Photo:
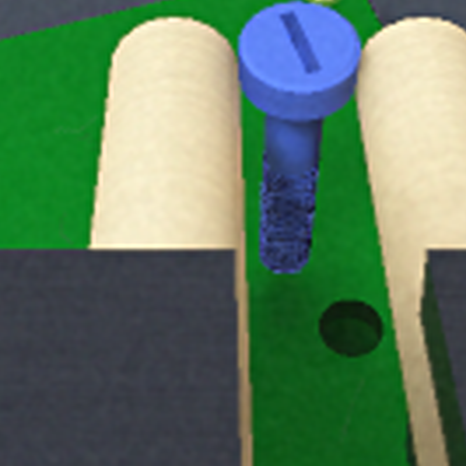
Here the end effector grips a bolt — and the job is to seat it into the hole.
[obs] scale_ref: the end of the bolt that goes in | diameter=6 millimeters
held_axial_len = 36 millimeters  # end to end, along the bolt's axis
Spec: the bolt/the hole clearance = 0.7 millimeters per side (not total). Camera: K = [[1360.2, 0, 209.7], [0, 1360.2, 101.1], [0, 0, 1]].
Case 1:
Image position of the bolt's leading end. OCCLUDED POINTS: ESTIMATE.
(284, 253)
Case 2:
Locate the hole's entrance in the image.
(351, 327)
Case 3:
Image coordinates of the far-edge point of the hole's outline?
(353, 299)
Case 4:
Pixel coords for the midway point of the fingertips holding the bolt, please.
(295, 71)
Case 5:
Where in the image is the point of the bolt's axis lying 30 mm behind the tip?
(297, 81)
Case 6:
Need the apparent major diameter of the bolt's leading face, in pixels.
51 px
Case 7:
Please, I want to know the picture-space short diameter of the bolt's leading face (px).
42 px
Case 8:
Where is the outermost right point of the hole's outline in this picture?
(383, 331)
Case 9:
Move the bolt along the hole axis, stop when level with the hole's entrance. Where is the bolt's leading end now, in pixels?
(283, 276)
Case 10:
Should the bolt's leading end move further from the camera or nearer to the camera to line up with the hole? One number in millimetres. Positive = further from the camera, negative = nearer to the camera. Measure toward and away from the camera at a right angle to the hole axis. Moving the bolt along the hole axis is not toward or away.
-5.8
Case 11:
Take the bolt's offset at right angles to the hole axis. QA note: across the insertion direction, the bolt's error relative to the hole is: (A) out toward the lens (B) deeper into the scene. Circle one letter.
B
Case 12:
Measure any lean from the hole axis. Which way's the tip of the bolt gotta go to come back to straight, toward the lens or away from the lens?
Away
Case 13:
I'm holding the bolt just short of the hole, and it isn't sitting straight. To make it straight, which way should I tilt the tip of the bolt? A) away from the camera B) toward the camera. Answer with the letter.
A
